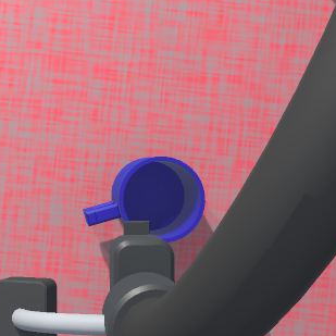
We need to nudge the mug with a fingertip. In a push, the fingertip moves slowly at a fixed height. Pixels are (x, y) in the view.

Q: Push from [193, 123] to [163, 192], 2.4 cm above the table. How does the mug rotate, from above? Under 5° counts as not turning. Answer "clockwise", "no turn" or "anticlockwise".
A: clockwise
